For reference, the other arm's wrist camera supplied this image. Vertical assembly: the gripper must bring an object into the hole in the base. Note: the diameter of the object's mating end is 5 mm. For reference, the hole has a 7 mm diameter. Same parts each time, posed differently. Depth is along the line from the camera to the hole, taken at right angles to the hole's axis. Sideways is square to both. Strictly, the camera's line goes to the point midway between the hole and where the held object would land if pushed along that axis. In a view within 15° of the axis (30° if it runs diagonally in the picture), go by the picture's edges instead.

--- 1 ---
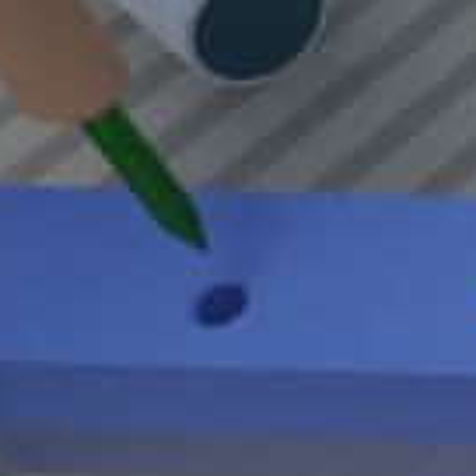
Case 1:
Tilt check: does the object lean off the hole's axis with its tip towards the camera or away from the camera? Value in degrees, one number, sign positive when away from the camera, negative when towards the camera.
-8
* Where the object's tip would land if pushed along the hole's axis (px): [244, 292]

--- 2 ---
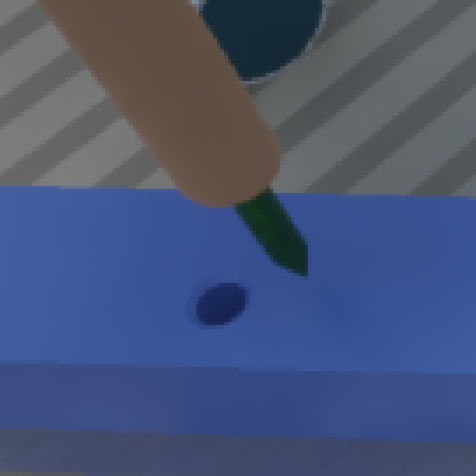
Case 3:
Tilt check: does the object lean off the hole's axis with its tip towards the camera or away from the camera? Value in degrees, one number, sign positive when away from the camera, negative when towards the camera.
+8
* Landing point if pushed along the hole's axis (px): [310, 281]

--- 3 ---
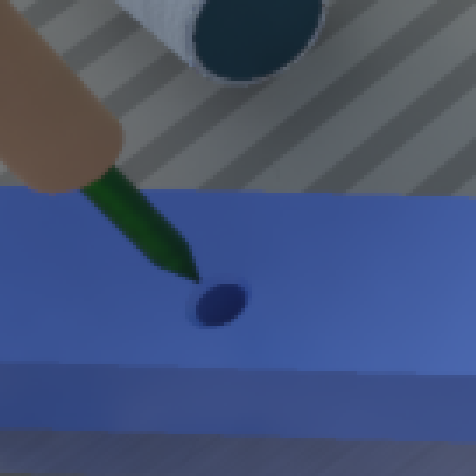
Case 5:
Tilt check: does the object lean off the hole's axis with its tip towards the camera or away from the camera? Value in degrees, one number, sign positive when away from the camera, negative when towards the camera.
0
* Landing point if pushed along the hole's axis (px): [218, 300]
